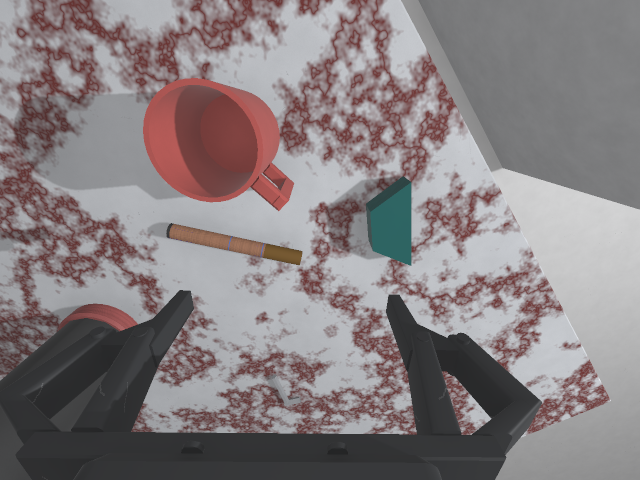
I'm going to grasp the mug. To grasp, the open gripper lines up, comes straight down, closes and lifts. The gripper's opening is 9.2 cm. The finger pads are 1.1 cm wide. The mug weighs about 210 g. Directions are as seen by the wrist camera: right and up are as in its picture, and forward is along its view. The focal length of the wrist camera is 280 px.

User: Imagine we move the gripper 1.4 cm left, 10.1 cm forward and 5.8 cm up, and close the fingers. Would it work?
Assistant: No

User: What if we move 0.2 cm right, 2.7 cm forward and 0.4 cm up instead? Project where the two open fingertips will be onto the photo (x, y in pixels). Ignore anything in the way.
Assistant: (218, 282) and (379, 285)

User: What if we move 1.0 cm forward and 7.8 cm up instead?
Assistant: (201, 140) and (382, 146)

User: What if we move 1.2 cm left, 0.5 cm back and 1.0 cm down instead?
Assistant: (162, 324) and (364, 328)

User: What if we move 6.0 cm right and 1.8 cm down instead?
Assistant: (319, 339) and (512, 342)

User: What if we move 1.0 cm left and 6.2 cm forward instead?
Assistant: (218, 280) and (351, 283)

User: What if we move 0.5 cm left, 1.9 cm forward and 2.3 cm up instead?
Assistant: (199, 249) and (370, 253)

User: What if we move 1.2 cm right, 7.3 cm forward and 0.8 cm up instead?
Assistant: (254, 267) and (379, 270)

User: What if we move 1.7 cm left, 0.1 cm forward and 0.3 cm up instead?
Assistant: (158, 292) and (352, 296)
